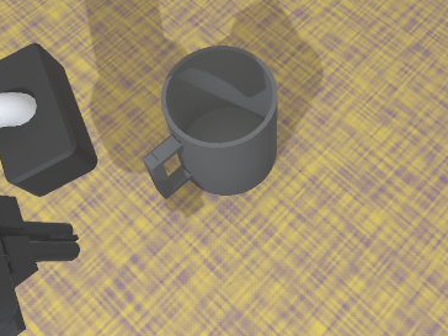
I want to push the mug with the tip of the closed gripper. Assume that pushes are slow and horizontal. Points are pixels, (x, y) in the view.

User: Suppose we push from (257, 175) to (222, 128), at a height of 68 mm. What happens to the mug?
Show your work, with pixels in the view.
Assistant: In the view, it goes mostly up.
The center of mass is at (219, 132). Projected to the push's height, it's at (216, 117).
The push's line passes through the center of mass.
Pushing up, through the center of mass, slides it with almost no turn.
Answer: It slides along with almost no turn.
